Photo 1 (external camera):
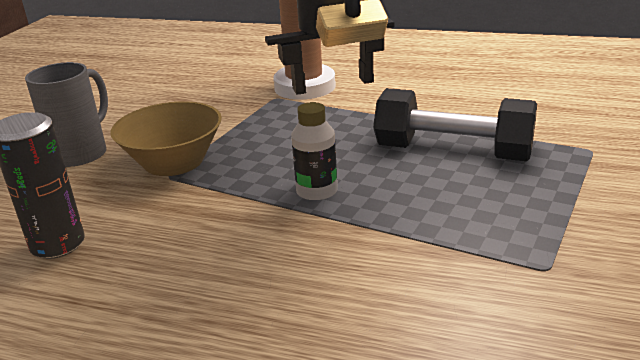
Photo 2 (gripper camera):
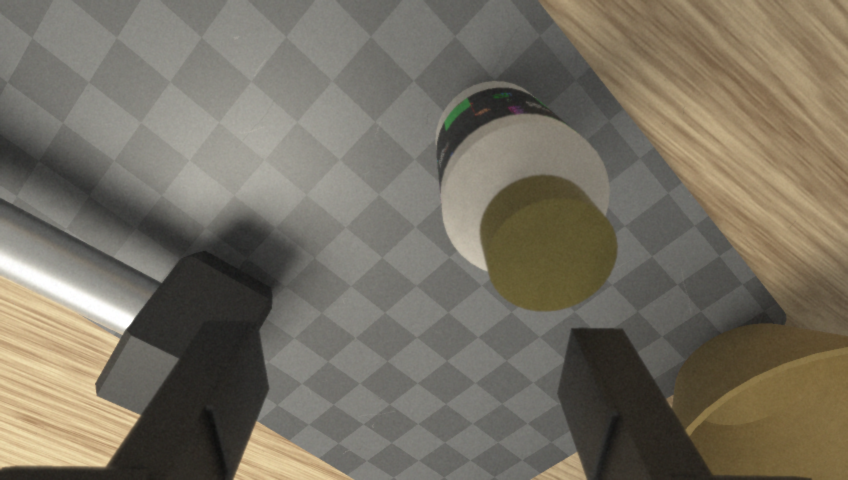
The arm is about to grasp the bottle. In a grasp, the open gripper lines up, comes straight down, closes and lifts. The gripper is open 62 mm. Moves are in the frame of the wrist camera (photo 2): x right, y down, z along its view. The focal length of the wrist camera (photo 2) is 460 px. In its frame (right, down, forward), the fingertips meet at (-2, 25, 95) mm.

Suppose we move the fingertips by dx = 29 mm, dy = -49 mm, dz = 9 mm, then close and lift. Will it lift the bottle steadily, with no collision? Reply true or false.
false
